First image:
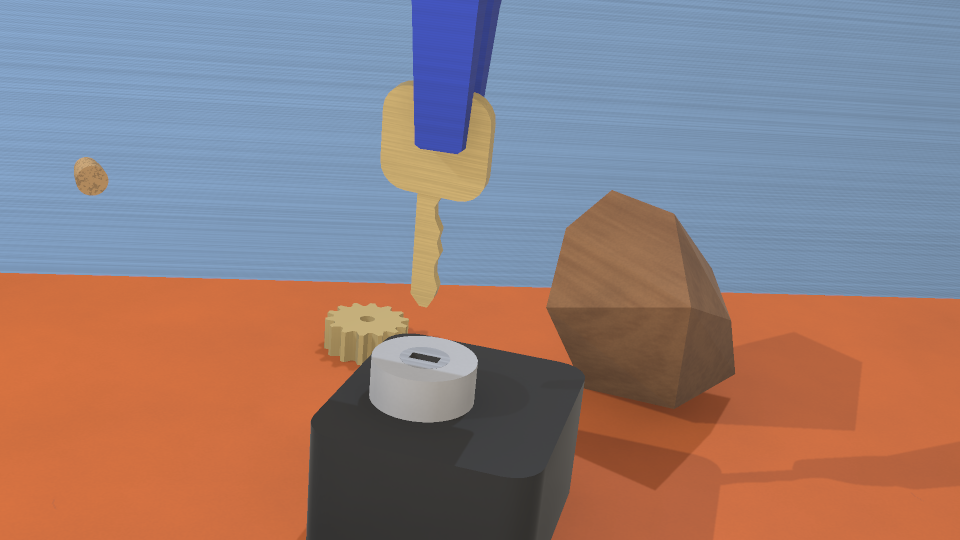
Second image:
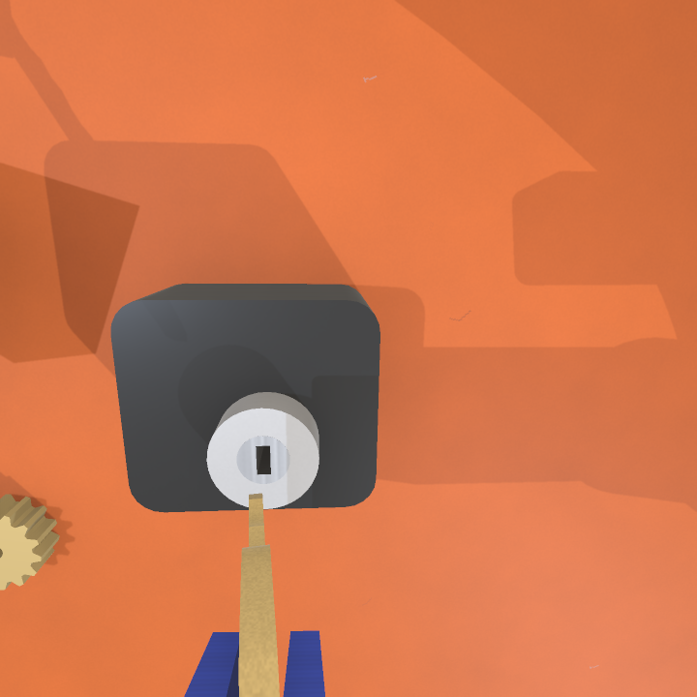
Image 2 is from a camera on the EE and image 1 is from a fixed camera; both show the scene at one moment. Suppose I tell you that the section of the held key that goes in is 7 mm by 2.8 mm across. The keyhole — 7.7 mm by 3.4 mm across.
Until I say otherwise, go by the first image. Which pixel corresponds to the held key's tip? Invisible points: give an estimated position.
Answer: (424, 304)
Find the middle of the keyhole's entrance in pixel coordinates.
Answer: (424, 357)
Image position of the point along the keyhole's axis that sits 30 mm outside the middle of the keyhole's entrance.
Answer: (433, 247)
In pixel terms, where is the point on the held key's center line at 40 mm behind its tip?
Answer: (435, 157)
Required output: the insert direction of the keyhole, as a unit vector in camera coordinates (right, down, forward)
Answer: [-0.09, 0.93, 0.35]
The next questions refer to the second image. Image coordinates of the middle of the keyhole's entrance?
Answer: (263, 460)
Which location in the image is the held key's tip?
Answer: (255, 498)
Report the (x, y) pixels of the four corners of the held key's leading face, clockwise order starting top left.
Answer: (249, 494), (262, 493), (262, 501), (249, 503)
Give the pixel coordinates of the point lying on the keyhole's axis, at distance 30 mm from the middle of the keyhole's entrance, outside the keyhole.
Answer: (244, 540)
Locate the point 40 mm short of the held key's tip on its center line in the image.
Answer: (259, 656)
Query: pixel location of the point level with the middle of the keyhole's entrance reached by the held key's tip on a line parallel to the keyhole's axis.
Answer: (263, 464)
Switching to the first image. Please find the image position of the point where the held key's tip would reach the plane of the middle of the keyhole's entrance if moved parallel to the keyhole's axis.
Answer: (420, 356)
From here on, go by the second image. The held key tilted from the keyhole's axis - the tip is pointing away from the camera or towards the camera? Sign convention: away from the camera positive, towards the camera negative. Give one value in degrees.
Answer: 4
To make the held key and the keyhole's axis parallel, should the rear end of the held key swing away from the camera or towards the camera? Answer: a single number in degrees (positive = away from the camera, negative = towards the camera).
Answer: 4
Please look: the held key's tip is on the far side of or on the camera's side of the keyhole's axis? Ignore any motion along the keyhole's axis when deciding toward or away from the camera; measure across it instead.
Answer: far side
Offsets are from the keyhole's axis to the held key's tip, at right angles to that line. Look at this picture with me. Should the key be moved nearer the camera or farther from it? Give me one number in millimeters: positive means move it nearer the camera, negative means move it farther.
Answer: +1 mm
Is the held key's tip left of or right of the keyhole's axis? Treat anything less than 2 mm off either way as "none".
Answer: none
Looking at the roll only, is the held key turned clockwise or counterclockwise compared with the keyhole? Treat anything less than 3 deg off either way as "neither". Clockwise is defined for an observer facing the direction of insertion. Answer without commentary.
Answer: neither
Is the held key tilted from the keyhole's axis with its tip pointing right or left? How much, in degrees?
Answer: left, 7 deg
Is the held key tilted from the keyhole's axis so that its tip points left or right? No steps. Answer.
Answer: left
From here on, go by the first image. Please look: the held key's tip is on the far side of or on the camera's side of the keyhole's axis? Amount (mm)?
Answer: 0 mm
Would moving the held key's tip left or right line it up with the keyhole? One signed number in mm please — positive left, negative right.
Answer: -1
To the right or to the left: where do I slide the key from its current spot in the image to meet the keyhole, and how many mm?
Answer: To the right, 1 mm
